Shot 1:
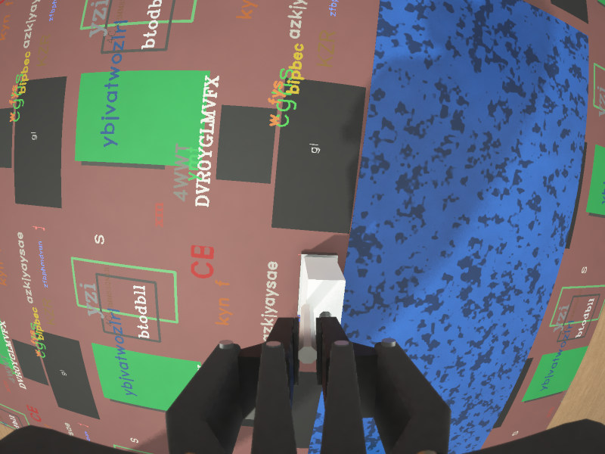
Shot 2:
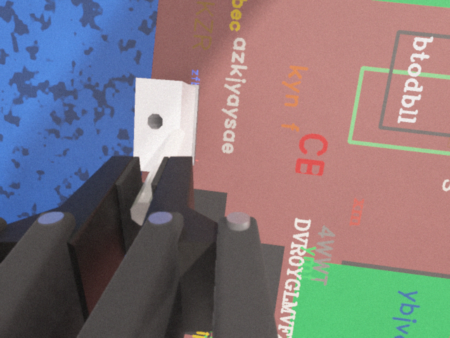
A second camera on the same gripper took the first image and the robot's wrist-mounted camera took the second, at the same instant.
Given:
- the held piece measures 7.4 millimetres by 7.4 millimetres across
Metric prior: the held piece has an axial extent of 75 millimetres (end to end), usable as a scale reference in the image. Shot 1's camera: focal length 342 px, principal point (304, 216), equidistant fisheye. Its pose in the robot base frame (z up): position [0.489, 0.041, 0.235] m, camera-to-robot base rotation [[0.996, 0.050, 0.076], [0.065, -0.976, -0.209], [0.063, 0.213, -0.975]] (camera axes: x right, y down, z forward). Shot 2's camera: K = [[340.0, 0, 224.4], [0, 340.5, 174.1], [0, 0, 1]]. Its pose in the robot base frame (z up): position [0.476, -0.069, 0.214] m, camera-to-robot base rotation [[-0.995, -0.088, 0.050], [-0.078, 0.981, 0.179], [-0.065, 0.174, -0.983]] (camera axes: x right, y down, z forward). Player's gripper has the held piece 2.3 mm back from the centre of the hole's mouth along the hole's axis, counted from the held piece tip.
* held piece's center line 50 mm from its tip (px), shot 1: (307, 335)
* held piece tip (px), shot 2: (177, 136)
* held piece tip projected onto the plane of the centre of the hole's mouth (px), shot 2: (178, 135)
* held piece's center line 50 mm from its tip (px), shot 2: (159, 178)
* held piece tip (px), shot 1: (307, 309)
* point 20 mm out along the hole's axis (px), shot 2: (142, 122)
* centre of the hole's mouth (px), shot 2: (155, 121)
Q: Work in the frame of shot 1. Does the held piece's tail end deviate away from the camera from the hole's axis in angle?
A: no
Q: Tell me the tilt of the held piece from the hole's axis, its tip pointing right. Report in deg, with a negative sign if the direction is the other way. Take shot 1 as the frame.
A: 1.3
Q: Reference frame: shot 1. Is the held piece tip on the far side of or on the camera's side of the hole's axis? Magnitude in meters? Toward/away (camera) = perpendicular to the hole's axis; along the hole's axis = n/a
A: camera's side, 0.009 m
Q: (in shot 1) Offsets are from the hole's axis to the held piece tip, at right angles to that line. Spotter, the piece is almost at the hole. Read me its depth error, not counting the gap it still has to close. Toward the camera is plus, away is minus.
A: +9 mm
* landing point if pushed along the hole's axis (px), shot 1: (306, 307)
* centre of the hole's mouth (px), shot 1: (325, 316)
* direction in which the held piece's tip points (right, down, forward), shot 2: [0.00, -0.40, 0.92]
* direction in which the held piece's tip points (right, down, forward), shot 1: [0.00, 0.02, 1.00]
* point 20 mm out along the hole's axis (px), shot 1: (329, 333)
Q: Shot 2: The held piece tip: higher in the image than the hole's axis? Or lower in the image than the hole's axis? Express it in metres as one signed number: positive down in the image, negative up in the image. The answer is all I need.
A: 0.007
